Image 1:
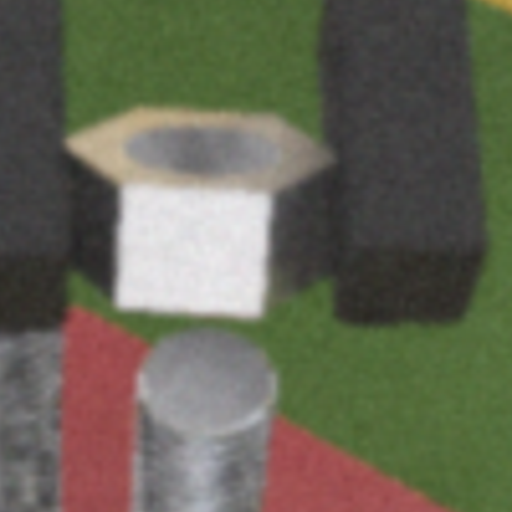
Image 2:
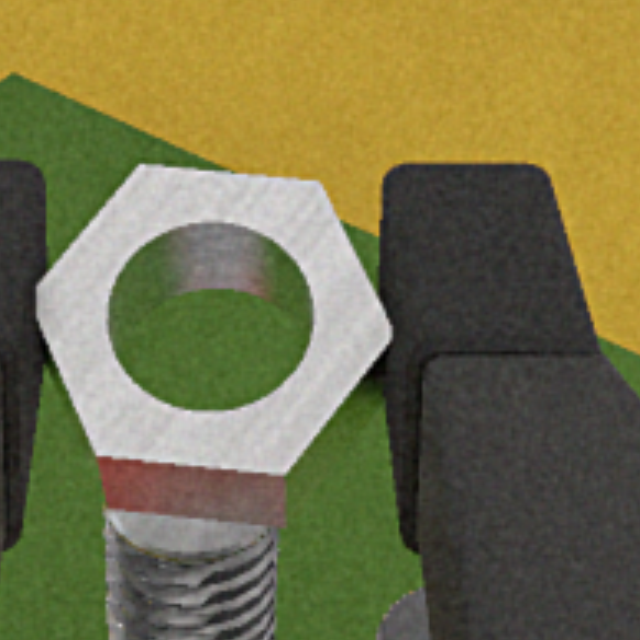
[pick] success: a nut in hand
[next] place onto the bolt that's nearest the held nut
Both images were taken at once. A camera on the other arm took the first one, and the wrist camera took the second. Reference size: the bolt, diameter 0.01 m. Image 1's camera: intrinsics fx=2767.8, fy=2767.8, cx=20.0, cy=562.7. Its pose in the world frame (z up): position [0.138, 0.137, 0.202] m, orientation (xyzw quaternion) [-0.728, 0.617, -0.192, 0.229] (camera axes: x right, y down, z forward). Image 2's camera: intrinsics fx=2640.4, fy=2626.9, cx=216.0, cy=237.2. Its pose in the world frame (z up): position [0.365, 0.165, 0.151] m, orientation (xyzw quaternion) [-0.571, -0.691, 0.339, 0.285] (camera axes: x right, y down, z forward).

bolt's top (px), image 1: [207, 378]
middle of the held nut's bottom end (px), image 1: [194, 270]
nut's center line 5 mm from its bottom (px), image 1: [198, 200]
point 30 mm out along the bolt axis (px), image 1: [232, 71]
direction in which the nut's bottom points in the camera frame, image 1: [-0.02, 0.89, 0.46]
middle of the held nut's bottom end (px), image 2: [215, 377]
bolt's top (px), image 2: [191, 495]
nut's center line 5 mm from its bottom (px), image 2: [212, 342]
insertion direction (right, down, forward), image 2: [-0.01, 0.79, 0.61]
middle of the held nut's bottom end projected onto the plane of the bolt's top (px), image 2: [214, 513]
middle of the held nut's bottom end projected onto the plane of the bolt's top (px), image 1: [188, 363]
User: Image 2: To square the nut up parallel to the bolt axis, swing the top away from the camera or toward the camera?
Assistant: away
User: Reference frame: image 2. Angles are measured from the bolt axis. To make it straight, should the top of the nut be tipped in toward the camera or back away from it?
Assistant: It should be tipped 28 degrees back away from the camera.
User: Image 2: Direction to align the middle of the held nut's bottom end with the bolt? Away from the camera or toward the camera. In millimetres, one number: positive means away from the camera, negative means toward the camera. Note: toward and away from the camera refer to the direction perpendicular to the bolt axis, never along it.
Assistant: 1.4
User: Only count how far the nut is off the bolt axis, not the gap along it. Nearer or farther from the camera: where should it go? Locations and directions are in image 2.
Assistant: farther
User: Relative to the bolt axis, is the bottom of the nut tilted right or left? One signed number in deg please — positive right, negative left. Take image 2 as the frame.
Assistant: 2
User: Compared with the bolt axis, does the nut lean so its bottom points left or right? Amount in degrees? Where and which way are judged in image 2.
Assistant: right, 2°
